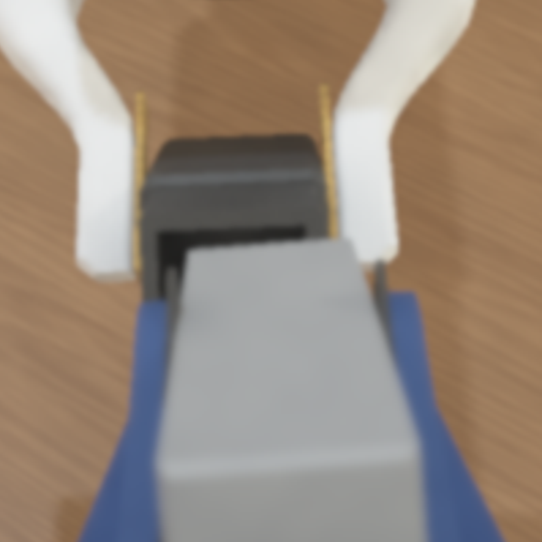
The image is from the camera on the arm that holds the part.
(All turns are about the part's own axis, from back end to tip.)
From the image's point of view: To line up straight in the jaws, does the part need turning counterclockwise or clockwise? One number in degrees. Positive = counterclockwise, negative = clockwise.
-2
